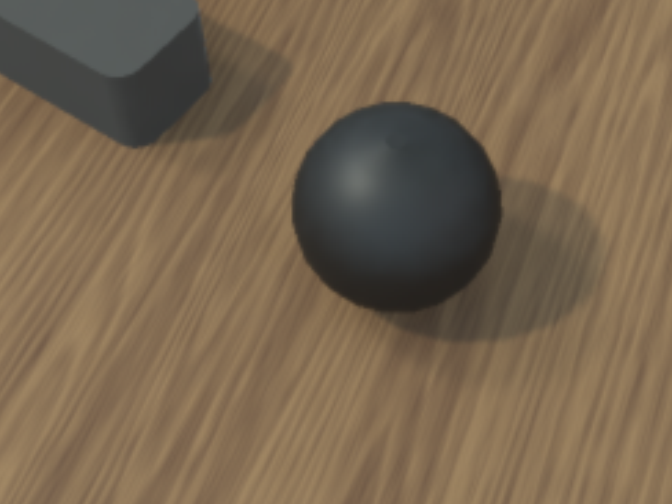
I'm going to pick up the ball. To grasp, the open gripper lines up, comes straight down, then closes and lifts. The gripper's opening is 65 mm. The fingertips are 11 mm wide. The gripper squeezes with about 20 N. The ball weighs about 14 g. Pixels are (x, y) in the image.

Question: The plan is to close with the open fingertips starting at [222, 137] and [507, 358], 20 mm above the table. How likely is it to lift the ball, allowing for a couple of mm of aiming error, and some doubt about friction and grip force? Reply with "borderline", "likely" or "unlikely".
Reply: borderline
